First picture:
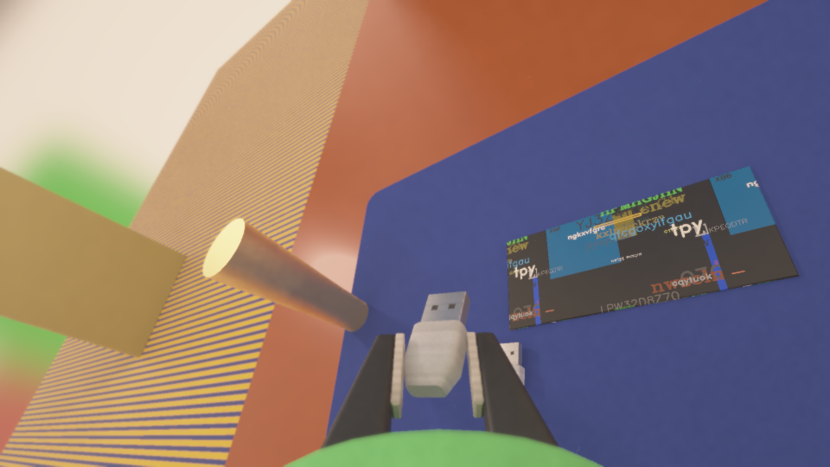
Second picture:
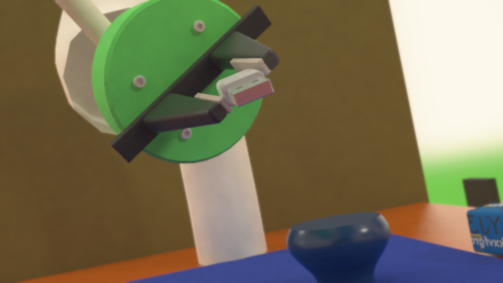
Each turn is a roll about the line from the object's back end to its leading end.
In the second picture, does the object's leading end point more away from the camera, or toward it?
toward
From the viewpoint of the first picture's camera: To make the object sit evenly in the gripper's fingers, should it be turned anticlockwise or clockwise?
clockwise
